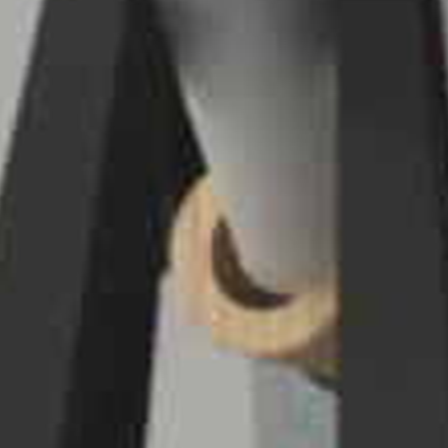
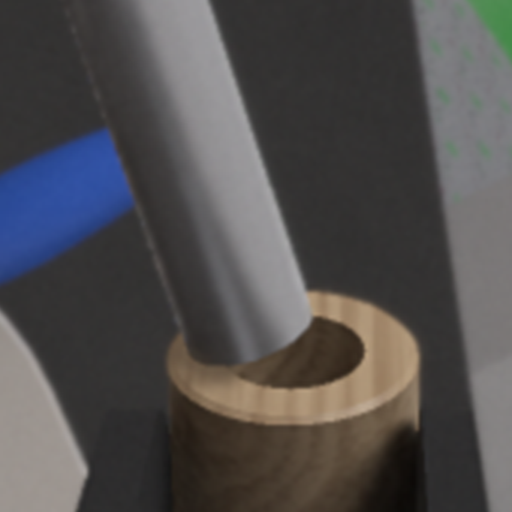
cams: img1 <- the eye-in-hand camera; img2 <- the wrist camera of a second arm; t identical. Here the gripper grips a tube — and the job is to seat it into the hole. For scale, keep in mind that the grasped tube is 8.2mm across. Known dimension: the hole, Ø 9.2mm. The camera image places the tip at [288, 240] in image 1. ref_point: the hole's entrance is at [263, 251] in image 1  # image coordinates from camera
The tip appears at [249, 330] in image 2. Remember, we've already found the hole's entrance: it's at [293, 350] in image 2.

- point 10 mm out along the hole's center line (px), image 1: [223, 237]
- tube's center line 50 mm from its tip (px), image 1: [275, 161]
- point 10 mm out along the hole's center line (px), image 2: [291, 210]
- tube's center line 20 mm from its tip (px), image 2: [151, 46]
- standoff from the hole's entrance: 2 mm
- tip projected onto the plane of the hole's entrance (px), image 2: [250, 353]
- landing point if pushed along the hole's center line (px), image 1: [295, 242]
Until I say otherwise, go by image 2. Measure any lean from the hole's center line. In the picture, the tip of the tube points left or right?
right
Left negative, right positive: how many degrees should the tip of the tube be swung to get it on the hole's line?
-16°
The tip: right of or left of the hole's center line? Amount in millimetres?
left, 3 mm
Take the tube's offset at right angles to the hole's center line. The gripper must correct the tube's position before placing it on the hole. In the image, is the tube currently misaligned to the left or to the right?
To the left
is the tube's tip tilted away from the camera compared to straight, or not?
no
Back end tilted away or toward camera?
away
